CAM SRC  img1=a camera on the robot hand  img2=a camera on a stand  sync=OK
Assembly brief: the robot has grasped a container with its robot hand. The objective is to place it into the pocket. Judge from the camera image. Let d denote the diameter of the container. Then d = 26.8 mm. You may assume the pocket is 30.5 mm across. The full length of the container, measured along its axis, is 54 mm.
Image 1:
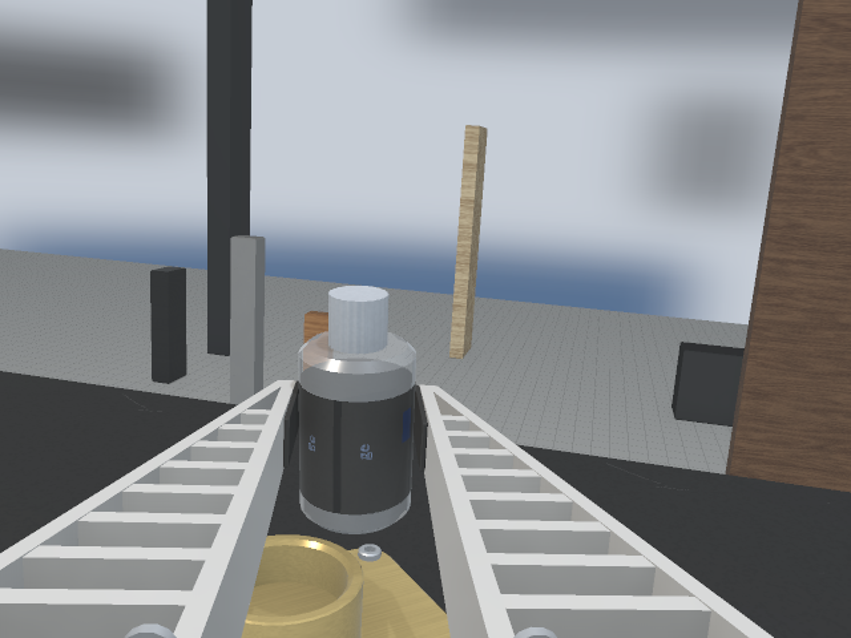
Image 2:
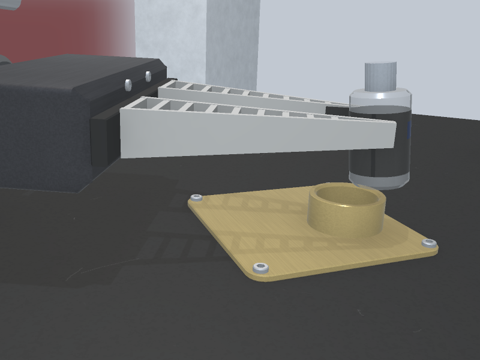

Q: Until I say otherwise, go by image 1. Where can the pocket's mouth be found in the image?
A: (282, 574)
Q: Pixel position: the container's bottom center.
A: (355, 507)
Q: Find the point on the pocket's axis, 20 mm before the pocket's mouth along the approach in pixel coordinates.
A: (283, 494)
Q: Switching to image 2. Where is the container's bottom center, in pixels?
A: (378, 183)
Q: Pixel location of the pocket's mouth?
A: (347, 193)
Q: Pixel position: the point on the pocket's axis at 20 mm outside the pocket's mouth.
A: (351, 154)
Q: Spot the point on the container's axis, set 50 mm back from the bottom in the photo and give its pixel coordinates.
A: (380, 72)
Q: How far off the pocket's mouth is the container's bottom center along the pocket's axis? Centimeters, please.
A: 1.1 cm
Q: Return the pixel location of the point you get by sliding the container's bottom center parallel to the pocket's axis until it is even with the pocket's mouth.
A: (376, 206)
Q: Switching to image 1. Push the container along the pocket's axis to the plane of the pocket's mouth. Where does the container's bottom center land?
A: (353, 549)
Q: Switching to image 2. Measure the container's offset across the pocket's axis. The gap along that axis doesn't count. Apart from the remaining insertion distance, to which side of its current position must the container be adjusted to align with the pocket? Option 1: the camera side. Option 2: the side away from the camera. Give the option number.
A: 2
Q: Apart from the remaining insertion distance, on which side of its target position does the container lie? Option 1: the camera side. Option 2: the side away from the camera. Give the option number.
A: 1
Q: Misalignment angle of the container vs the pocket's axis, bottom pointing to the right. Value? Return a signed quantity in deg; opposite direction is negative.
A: 5
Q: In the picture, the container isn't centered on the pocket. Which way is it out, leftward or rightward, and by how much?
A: Rightward, 14 mm
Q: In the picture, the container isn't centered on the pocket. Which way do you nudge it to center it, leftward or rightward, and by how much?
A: Leftward, 14 mm
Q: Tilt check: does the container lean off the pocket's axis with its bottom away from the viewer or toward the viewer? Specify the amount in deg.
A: toward, 1°
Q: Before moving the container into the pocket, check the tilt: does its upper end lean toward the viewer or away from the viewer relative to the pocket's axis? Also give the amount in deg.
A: away, 1°
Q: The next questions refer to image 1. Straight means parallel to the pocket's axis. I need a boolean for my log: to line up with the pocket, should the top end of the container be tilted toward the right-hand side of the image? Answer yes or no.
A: yes
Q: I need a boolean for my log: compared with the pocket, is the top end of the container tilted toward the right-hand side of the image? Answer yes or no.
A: no
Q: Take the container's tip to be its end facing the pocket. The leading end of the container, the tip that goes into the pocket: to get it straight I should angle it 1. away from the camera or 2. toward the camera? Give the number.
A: 2
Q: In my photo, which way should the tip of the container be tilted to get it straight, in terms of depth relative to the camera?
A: Toward the camera
